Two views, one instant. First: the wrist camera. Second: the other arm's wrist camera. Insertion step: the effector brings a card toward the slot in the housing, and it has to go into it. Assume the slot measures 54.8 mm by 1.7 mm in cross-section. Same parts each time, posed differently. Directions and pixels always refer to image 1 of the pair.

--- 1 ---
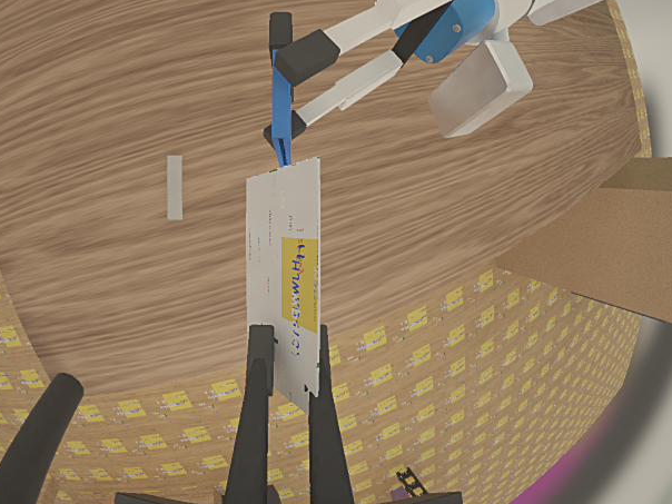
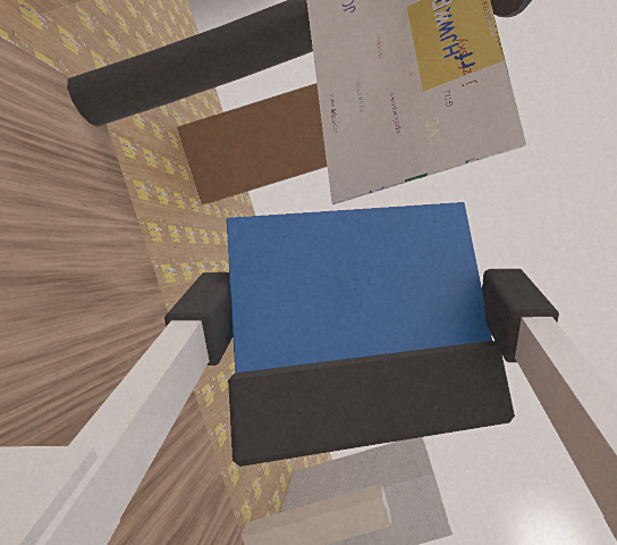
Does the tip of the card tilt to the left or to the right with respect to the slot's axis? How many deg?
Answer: 0°
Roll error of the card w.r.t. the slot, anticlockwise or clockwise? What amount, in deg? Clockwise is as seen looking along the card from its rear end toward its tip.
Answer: 31° clockwise
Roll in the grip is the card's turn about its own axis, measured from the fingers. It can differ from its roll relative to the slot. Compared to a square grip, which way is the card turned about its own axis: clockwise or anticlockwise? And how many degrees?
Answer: 30° clockwise
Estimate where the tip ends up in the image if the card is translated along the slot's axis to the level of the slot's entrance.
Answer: (276, 143)

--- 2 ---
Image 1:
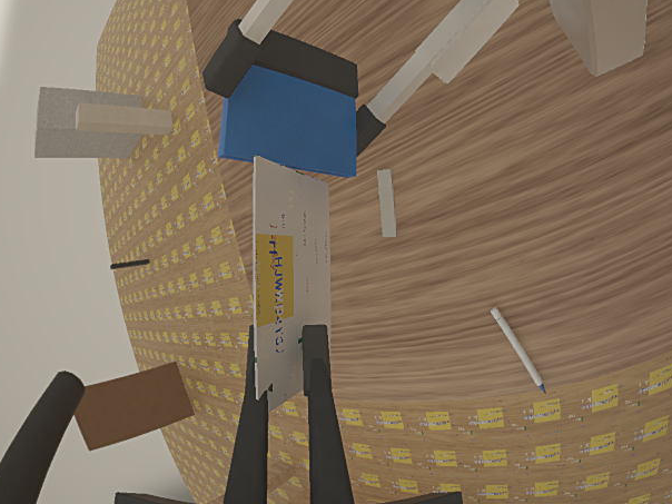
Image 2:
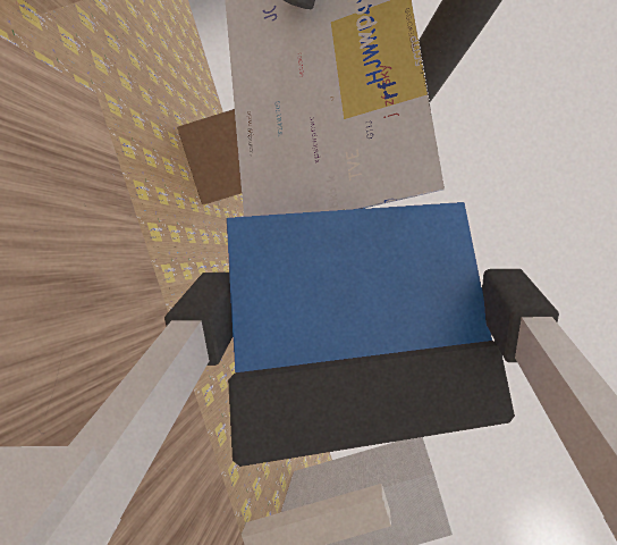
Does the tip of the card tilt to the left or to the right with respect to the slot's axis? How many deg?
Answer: 3° left
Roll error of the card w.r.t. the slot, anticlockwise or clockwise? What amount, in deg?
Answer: 26° clockwise
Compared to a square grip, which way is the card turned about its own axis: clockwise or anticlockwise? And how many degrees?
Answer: 32° anticlockwise
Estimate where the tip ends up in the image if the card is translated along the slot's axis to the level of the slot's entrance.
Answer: (297, 169)

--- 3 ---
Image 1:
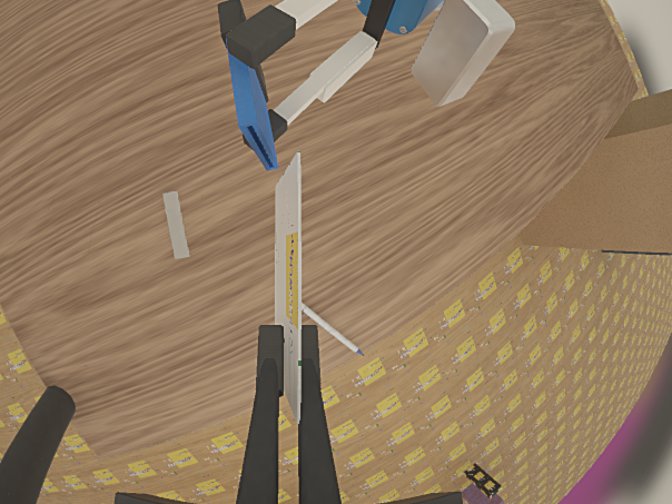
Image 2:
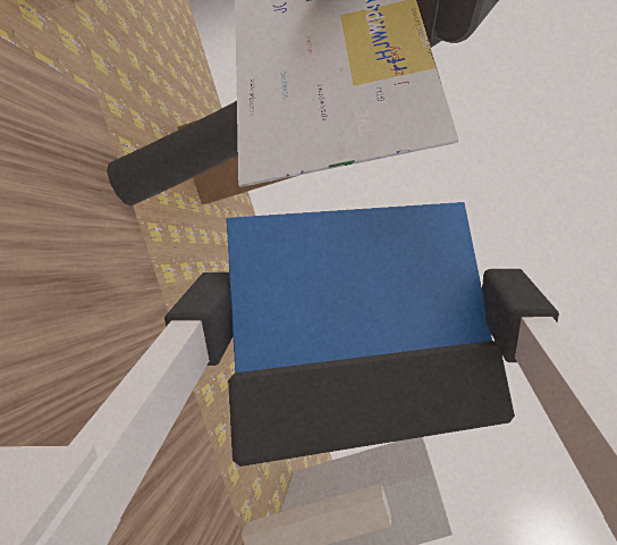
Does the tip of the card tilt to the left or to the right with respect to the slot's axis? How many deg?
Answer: 11° right
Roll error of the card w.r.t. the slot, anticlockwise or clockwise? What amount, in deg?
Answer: 14° clockwise
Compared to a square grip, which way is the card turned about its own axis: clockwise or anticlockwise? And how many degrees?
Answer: 9° clockwise
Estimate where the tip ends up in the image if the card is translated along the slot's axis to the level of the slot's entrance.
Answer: (280, 148)

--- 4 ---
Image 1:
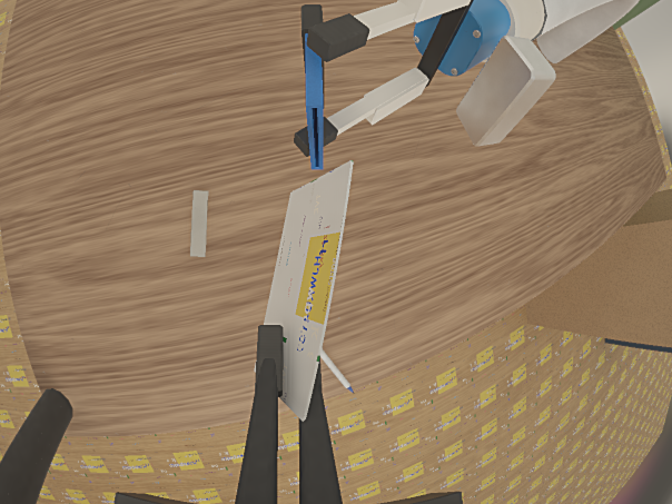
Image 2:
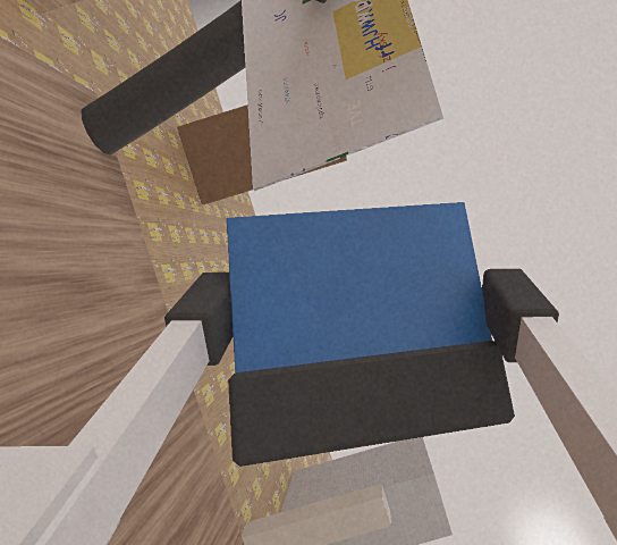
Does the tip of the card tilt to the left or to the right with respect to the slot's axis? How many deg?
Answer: 10° right
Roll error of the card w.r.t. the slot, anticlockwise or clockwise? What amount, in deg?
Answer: 28° clockwise
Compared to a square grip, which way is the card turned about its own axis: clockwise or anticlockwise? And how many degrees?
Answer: 22° clockwise
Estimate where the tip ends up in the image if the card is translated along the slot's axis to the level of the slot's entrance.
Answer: (316, 143)

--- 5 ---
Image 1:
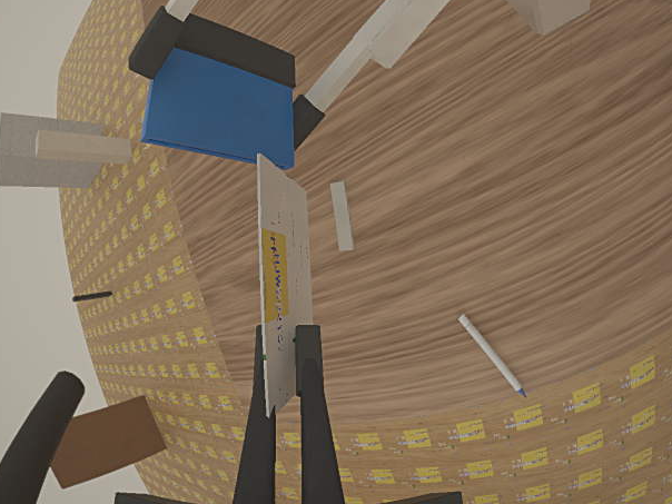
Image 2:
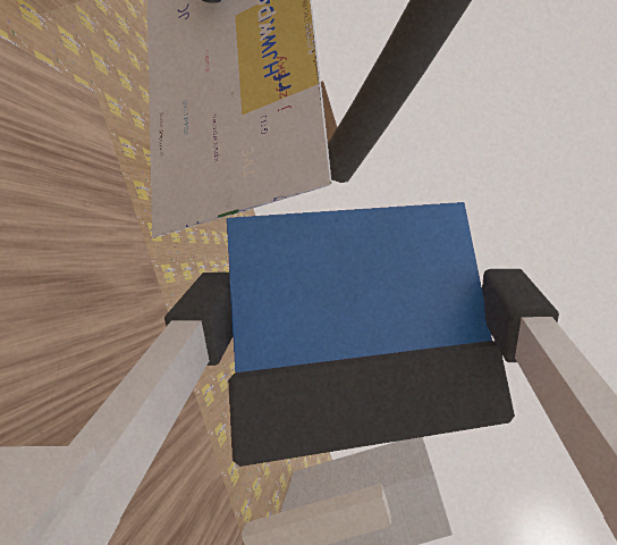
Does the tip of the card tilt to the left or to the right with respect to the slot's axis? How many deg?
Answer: 1° left
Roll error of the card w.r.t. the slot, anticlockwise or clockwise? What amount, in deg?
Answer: 32° clockwise
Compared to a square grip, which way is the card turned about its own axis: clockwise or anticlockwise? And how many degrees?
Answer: 19° anticlockwise
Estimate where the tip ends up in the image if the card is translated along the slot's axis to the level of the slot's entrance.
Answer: (286, 168)
